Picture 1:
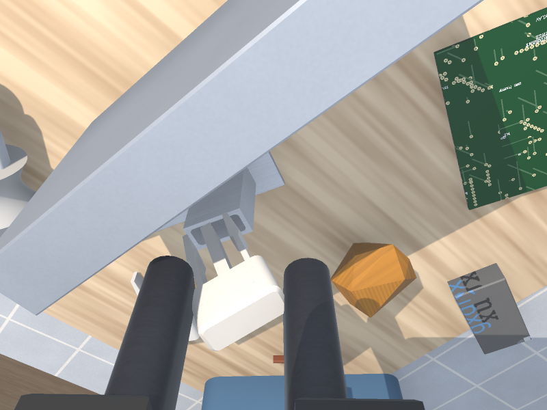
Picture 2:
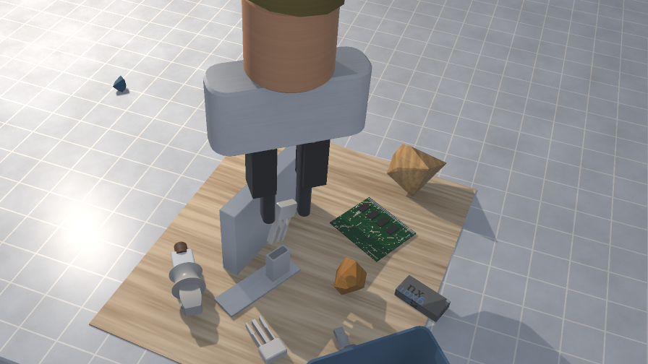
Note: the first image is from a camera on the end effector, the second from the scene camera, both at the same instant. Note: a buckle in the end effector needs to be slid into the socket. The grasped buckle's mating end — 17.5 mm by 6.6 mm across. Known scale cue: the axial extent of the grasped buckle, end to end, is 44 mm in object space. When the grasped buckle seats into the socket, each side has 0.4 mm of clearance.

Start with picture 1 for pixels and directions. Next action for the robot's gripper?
Tilt the buckle's tail end 16 degrees to the left and 12 degrees further from the camera, pivoting on its tip. Shift the buckle 2.7 mm to the right and 6.6 mm further from the camera. Then guide it straight in.
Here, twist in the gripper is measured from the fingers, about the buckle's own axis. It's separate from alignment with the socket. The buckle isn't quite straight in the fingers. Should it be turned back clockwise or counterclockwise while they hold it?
It should be turned back clockwise, 25 degrees.
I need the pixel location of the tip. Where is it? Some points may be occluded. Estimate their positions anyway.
(209, 232)
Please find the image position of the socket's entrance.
(218, 230)
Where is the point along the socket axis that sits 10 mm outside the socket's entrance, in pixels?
(214, 249)
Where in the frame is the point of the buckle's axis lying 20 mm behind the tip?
(223, 265)
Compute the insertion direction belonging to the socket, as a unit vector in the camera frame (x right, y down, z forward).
[0.01, -0.57, 0.82]
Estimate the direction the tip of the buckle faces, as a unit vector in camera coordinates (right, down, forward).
[-0.31, -0.42, 0.85]
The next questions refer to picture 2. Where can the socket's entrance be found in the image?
(278, 252)
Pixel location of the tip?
(274, 240)
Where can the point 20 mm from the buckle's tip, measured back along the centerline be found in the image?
(280, 223)
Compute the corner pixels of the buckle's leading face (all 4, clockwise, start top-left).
(266, 240), (278, 237), (283, 241), (270, 244)
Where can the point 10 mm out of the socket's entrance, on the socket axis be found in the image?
(278, 245)
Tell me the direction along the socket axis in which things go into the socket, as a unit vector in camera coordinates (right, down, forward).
[-0.06, 0.72, 0.69]
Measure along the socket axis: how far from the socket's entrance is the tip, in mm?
10.0 mm
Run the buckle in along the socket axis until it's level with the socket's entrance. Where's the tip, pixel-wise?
(274, 247)
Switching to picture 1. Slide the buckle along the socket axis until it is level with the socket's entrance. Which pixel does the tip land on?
(212, 213)
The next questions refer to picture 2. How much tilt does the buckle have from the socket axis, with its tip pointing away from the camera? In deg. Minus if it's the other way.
-13
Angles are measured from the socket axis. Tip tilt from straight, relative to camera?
13° toward the camera.
